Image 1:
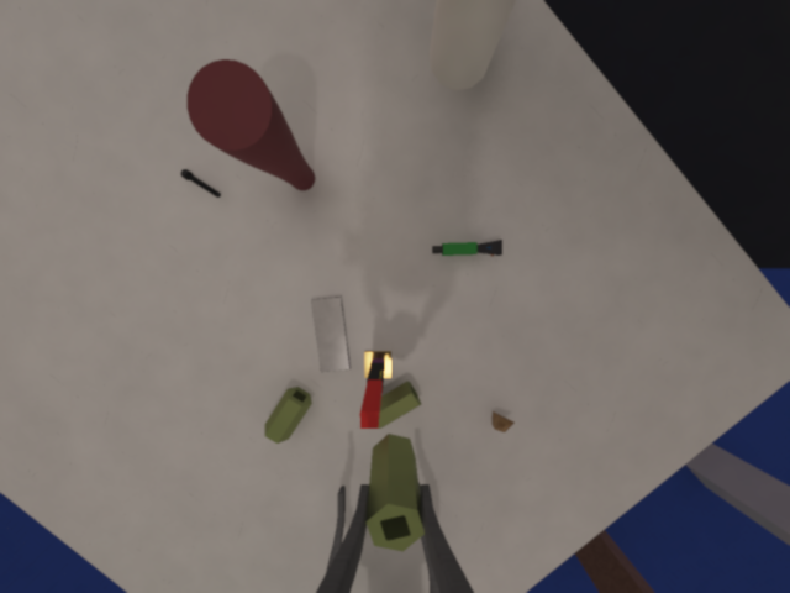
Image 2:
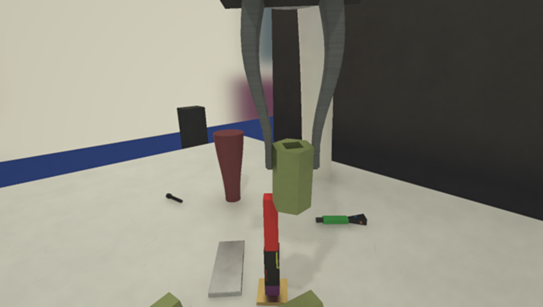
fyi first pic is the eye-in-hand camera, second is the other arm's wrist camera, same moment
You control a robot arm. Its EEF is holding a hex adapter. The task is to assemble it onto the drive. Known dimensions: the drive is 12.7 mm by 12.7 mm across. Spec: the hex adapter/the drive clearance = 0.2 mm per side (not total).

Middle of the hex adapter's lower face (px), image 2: (291, 204)

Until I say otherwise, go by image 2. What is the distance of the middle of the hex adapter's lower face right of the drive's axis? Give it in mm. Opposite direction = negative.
17.1

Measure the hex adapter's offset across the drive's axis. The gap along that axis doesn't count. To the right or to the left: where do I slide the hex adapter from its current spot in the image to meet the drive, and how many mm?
To the left, 17.1 mm
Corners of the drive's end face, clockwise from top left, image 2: (263, 193), (277, 193), (277, 200), (262, 200)

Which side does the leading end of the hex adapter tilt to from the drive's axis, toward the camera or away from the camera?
Away
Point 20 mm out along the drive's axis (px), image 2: (270, 175)
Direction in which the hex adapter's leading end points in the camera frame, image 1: [-0.02, -0.19, 0.98]
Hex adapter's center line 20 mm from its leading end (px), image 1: (394, 477)
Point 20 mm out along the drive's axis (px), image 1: (366, 439)
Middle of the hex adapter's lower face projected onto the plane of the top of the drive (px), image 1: (394, 447)

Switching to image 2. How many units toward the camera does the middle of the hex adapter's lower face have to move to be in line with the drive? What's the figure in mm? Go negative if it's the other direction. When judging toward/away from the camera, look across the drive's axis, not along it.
-21.0

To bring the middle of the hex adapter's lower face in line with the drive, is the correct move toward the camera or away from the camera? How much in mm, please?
Away, 21.0 mm
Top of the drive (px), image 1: (369, 420)

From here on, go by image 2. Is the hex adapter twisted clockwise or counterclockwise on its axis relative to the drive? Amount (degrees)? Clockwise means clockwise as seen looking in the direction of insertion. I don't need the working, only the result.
Counterclockwise, 15°

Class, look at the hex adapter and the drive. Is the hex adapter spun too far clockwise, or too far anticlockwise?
anticlockwise
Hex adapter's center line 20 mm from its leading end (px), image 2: (291, 181)
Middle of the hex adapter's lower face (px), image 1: (394, 452)
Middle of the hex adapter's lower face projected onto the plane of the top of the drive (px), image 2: (291, 208)
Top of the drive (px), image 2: (270, 196)
